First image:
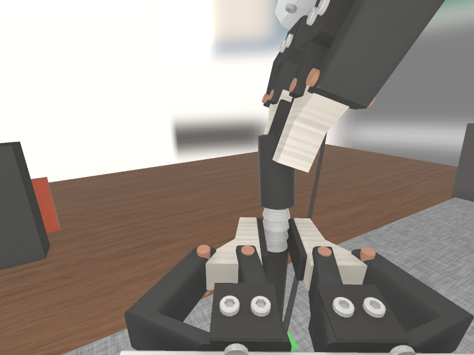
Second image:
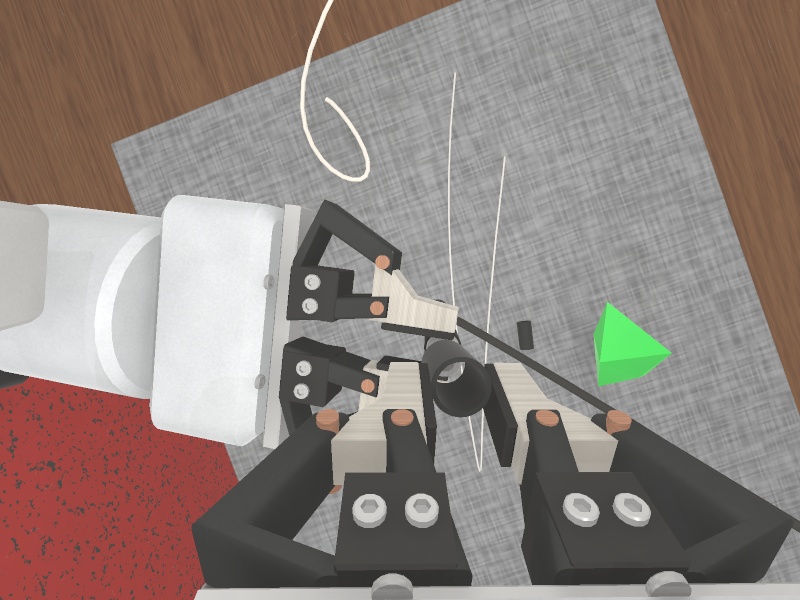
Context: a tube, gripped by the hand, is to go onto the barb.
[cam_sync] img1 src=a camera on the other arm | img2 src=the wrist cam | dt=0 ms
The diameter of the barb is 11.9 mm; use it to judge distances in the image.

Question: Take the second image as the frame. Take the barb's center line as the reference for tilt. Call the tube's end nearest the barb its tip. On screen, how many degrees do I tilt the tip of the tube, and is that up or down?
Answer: 3°, up

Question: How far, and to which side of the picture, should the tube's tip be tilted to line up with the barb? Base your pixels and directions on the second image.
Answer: 5° to the right

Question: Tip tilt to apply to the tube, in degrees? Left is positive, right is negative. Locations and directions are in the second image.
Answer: -5°
